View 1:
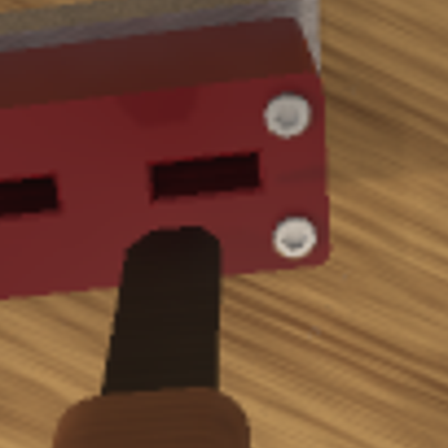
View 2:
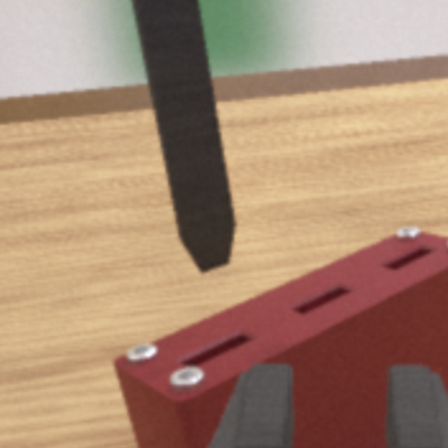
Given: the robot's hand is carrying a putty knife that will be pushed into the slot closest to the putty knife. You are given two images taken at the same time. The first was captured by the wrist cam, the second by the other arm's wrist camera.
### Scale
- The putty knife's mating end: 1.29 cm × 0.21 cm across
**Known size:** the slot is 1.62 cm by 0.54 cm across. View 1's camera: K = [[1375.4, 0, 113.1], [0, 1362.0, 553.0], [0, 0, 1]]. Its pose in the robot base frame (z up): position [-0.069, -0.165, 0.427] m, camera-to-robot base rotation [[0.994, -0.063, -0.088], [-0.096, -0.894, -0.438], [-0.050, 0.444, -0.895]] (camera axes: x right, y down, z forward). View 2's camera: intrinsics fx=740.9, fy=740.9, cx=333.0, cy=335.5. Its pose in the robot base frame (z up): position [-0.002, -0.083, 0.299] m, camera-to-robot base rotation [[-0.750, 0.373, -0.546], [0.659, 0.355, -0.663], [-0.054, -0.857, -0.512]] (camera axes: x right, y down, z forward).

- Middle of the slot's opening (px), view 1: (205,177)
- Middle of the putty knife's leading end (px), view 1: (175,231)
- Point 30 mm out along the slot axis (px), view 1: (210,245)
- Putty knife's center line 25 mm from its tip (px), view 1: (169,300)
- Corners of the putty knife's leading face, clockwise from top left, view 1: (151,230), (199,225), (200,232), (151,236)
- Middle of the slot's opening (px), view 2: (217,348)
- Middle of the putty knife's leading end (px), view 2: (215,268)
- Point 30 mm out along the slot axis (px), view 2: (188,215)
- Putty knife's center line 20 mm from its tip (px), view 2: (198,175)
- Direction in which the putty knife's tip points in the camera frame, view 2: [0.11, 0.91, 0.41]
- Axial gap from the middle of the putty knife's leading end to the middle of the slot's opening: 16.6 mm
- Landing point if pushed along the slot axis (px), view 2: (229,337)
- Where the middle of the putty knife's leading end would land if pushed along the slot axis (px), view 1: (175,194)
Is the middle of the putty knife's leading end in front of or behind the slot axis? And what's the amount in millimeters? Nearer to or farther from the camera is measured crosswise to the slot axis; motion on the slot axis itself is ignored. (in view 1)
2.4 mm behind
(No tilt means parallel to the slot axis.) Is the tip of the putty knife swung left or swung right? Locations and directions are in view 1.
It's swung right.
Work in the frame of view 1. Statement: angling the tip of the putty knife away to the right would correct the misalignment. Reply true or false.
false
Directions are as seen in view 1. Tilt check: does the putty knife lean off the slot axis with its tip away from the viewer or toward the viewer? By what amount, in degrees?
1 degree toward
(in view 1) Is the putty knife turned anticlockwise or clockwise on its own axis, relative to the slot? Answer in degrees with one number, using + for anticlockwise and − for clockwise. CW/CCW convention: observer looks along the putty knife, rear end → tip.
0
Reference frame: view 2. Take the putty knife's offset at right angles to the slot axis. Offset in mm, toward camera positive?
-4.2 mm
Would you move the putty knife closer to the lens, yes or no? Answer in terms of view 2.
Yes
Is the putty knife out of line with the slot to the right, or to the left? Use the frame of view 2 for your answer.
right
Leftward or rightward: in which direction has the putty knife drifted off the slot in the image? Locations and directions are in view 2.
Rightward
